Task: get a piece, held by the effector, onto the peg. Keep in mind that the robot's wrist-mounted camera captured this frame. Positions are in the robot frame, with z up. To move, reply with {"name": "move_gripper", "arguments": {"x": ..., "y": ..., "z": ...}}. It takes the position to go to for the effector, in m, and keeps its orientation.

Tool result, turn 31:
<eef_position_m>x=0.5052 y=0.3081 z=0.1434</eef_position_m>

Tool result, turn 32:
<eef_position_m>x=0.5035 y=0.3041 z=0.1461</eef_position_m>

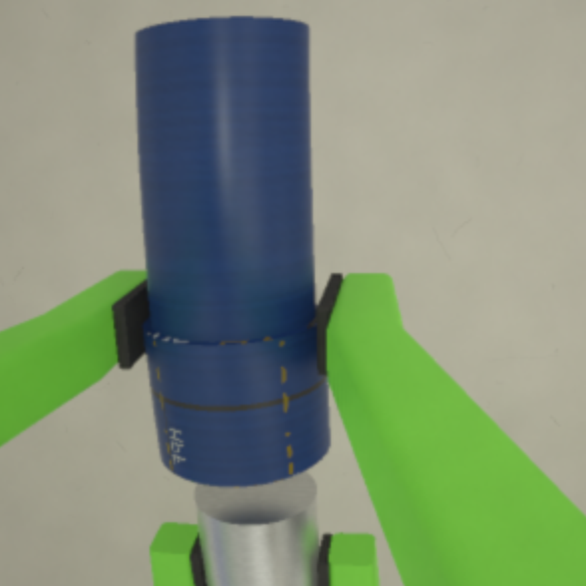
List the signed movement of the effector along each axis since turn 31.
x=-0.0017 y=-0.0040 z=0.0027

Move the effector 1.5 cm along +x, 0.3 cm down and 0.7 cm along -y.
{"name": "move_gripper", "arguments": {"x": 0.5185, "y": 0.2971, "z": 0.1431}}
